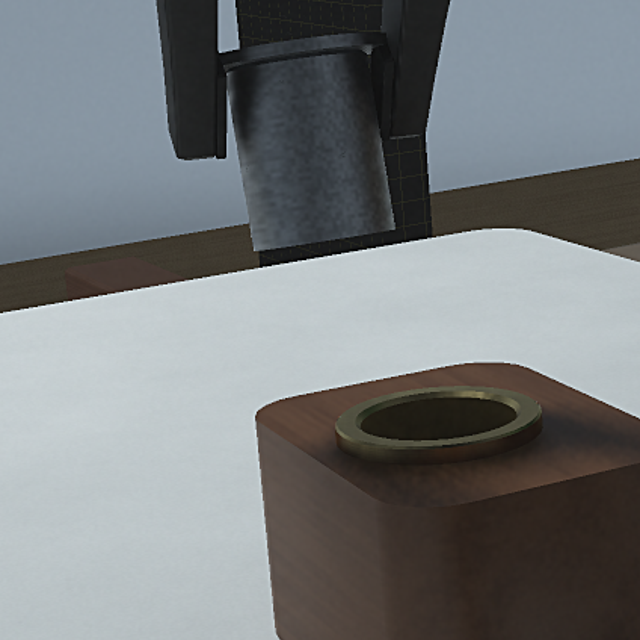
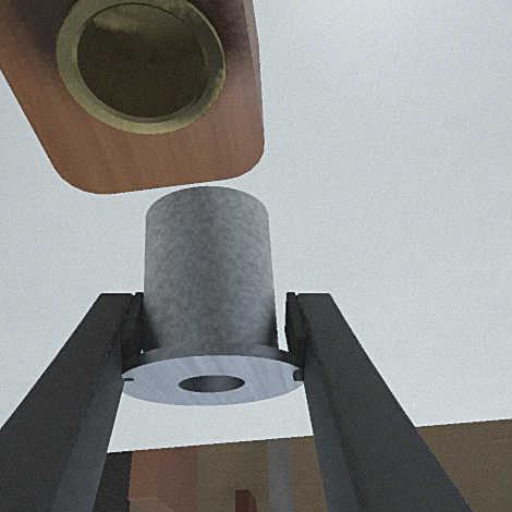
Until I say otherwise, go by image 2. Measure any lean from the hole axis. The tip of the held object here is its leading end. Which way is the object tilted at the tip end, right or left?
Left

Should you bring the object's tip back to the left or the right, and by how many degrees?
The right, 4°

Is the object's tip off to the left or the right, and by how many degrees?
The left, 4°

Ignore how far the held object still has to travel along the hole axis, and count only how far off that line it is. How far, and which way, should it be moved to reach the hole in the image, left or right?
15 mm left

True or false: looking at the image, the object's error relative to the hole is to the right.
True

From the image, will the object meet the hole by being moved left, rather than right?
Yes

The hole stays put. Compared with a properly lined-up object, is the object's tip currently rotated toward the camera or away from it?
The tip is rotated 11° toward the camera.

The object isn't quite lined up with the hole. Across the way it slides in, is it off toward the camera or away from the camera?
away

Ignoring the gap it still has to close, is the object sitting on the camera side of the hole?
No

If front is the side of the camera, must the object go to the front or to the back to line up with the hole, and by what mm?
To the front, 12 mm.
